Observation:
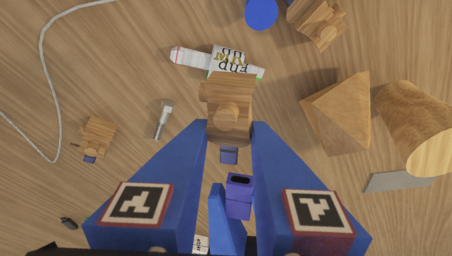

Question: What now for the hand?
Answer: Swing the grasped piece's rear end 7° toward the viewer, pivoting on its leading end. Twist it 2° clockwise, as seen from its rear end. Move the grasped piece 8.1 mm to the right and 4.3 mm toward the viewer. Then push it straight in.

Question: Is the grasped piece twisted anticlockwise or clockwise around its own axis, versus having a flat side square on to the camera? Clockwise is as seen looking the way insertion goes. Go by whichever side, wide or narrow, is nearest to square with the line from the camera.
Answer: Clockwise

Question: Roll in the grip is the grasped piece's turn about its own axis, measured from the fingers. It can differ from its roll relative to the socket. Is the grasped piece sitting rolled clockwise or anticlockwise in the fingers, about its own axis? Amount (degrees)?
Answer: 8° clockwise
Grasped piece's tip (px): (228, 162)
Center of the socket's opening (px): (240, 179)
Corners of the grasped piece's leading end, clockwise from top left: (220, 159), (237, 161), (236, 165), (219, 163)
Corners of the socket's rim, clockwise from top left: (231, 175), (250, 178), (249, 184), (230, 181)
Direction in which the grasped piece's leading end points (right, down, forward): [-0.03, 0.86, 0.50]
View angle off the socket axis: 41°
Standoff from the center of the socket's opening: 11.4 mm
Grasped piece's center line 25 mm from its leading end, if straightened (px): (228, 132)
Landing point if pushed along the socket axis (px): (228, 174)
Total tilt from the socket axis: 7°
